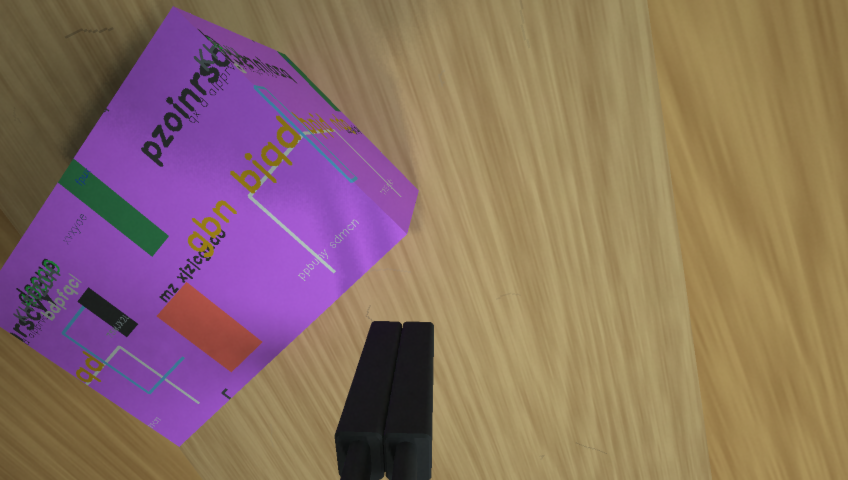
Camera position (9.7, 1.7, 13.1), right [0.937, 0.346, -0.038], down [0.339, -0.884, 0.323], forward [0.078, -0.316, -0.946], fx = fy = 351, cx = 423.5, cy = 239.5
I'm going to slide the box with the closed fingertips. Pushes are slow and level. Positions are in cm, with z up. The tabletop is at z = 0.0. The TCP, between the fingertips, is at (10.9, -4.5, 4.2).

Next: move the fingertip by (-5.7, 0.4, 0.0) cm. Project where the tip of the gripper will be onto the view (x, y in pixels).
(217, 261)

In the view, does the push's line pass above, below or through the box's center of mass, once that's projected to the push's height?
Through it

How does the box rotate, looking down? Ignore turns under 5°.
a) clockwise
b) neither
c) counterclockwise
b

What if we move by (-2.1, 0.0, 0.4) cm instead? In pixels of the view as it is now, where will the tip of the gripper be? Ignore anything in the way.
(332, 322)

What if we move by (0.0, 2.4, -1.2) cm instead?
(432, 253)

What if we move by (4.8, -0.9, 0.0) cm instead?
(536, 408)

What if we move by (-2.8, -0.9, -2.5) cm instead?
(329, 292)

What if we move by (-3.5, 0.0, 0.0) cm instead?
(291, 301)

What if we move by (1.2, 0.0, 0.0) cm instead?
(439, 350)
